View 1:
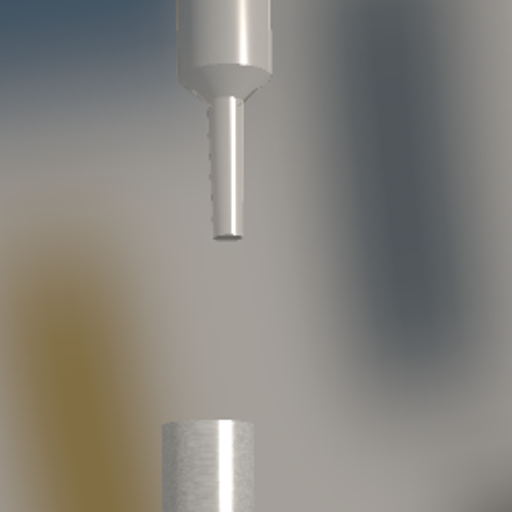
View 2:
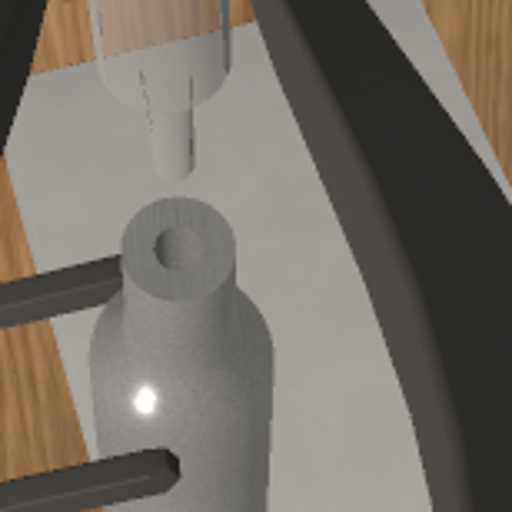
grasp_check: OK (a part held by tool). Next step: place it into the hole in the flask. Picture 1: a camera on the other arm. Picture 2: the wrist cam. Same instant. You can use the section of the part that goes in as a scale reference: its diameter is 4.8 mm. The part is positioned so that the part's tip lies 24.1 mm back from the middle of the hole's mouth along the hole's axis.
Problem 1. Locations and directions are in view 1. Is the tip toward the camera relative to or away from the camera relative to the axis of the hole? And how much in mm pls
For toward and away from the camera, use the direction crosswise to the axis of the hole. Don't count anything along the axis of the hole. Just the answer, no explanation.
0 mm

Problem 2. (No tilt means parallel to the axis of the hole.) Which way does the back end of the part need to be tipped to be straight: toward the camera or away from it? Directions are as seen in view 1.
The back end needs to be tipped away from the camera.

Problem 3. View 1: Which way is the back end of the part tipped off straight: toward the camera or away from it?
The back end is tipped toward the camera.
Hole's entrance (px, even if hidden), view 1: (207,425)
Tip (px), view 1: (228,237)
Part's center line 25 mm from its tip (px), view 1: (223,40)
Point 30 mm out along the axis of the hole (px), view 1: (206,192)
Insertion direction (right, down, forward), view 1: [0.01, 1.00, 0.02]
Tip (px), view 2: (174,164)
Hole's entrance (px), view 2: (178,248)
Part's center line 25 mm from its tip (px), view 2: (161,26)
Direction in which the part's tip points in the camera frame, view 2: [0.09, 0.60, 0.79]
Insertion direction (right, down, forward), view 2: [0.05, 0.59, 0.80]
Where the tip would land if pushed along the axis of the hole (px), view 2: (177,273)
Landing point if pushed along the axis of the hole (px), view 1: (229,425)

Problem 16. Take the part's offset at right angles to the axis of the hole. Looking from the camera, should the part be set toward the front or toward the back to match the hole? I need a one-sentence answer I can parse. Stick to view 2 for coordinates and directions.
It should be set toward the back.

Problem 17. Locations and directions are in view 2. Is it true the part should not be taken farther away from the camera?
No

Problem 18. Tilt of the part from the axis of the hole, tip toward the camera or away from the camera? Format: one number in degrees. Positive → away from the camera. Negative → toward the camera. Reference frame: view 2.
-1

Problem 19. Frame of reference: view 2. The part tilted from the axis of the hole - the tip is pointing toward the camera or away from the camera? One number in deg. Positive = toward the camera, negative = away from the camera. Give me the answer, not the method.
1
